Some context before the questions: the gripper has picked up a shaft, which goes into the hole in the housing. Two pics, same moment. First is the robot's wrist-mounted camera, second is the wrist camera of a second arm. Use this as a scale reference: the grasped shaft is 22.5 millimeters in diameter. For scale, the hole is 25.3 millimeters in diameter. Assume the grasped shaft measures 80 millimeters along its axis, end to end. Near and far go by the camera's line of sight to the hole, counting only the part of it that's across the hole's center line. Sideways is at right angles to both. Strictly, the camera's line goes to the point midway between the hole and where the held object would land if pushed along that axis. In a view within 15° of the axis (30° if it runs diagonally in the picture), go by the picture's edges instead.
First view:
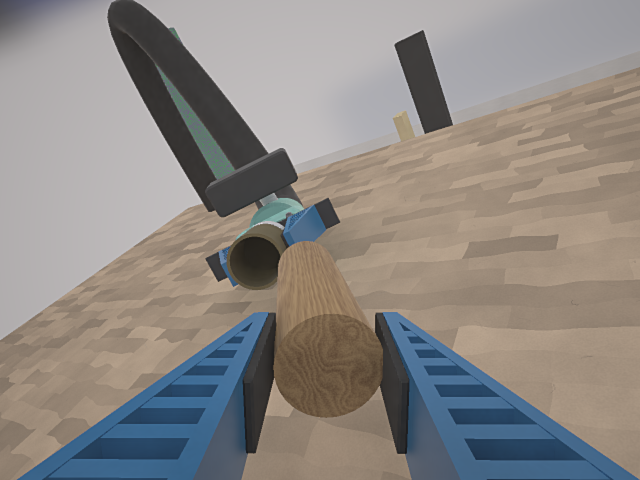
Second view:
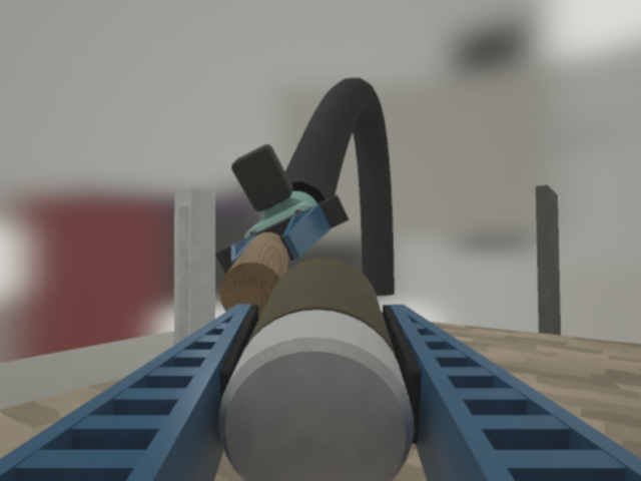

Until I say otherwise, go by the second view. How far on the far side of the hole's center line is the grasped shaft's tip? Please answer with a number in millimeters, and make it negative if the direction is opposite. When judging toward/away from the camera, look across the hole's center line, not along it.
16
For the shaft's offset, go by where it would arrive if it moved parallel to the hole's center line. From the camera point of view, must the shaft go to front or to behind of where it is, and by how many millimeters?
To front, 16 mm
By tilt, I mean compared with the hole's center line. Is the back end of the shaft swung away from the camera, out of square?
Yes
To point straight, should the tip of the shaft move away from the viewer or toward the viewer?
away
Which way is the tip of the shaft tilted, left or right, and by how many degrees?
Right, 4 degrees
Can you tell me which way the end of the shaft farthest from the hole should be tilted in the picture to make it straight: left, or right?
Right
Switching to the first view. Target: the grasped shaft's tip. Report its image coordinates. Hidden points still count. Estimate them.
(306, 268)
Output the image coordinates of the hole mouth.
(255, 262)
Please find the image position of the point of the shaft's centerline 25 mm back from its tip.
(310, 286)
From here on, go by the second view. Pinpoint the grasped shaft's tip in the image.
(252, 293)
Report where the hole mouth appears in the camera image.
(323, 310)
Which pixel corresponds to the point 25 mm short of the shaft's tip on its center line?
(258, 276)
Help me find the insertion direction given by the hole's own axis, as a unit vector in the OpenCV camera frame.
[-0.04, 0.20, -0.98]
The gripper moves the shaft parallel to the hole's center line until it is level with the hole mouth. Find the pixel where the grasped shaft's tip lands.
(226, 334)
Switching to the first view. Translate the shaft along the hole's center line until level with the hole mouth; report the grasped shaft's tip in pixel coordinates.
(309, 251)
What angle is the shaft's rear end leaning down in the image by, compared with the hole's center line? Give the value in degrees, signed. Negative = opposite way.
0
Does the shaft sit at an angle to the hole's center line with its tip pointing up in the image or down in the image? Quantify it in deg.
0°
